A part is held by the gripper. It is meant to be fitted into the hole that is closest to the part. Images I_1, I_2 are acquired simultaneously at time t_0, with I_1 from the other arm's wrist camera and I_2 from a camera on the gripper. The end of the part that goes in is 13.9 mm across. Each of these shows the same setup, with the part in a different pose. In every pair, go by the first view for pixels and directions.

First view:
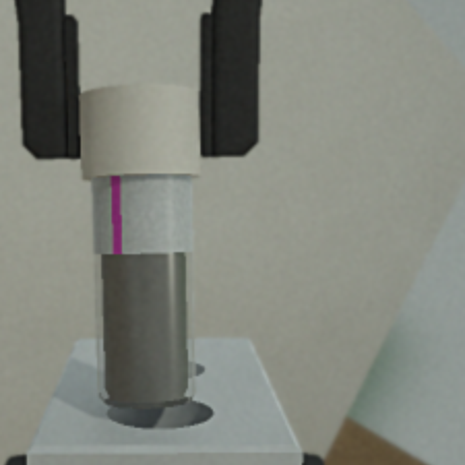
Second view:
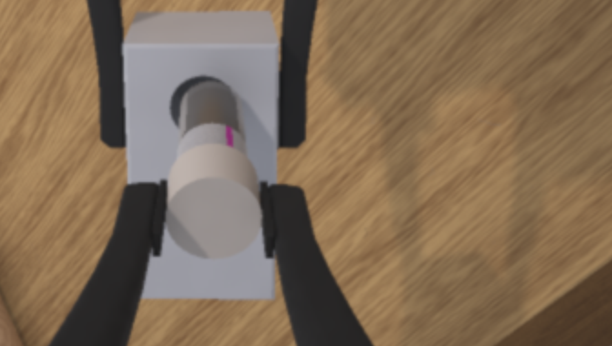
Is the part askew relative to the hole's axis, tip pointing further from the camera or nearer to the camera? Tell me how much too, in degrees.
nearer, 6°

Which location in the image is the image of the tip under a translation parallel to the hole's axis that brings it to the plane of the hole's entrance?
[147, 414]

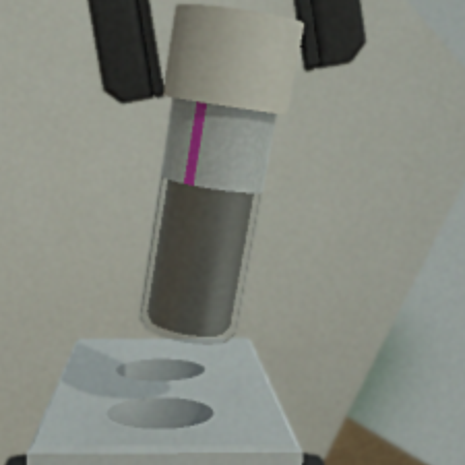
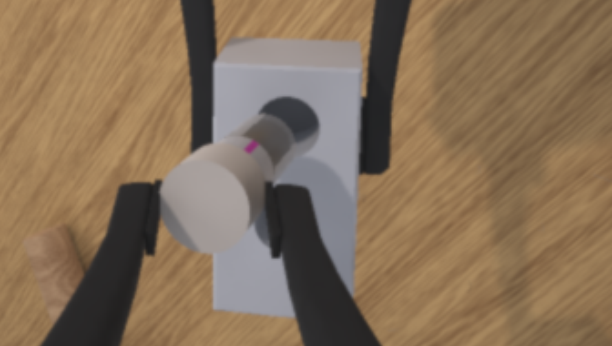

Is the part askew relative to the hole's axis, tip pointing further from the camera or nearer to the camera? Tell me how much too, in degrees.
further, 4°

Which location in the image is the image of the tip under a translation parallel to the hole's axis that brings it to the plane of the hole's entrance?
[187, 412]
